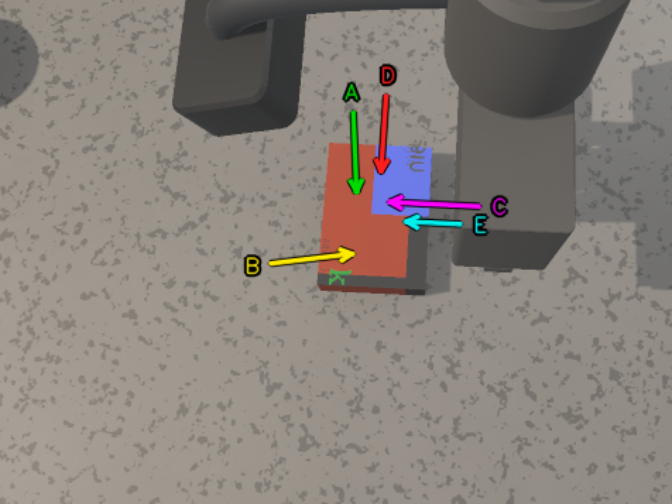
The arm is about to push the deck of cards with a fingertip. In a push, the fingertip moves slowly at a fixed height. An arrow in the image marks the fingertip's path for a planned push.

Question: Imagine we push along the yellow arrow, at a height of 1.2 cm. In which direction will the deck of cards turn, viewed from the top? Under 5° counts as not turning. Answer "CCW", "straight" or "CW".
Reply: CCW
